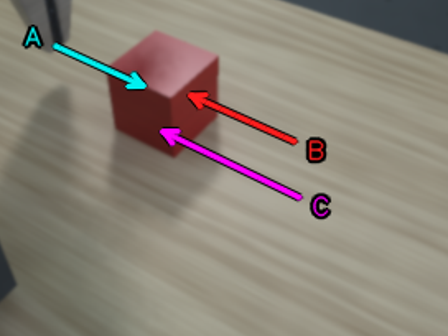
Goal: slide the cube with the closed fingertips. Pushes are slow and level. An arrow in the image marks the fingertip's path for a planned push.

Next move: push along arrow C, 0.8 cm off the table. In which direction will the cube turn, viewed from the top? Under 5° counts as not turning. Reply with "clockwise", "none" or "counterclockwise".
clockwise
